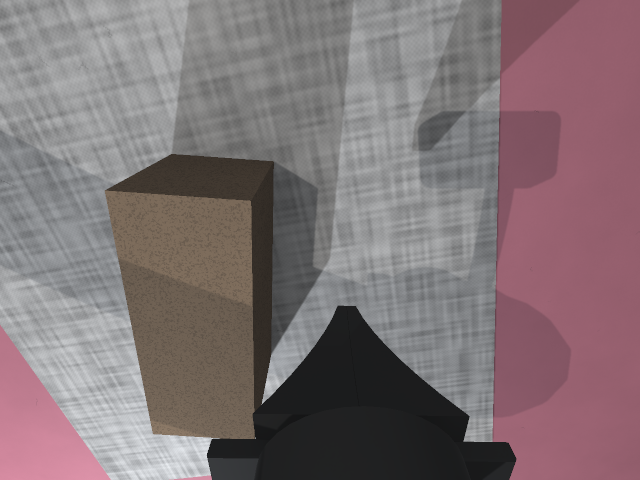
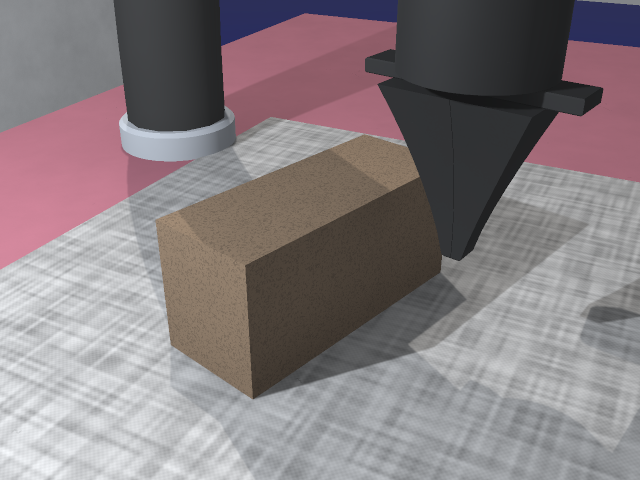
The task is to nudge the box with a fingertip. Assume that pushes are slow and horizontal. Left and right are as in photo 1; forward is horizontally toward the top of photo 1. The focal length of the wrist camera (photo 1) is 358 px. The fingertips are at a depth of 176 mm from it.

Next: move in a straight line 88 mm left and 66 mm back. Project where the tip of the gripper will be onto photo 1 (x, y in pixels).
(188, 405)

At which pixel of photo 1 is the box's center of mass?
(213, 297)

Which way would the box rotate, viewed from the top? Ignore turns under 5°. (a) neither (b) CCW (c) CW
c

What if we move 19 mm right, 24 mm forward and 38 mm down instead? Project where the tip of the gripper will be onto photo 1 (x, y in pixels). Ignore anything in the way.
(378, 237)

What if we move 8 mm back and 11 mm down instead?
(344, 313)

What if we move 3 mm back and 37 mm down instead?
(342, 279)

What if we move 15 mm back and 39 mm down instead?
(342, 294)

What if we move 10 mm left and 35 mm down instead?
(326, 277)

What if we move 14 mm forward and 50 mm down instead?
(342, 243)

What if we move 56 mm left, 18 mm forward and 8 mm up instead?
(224, 291)
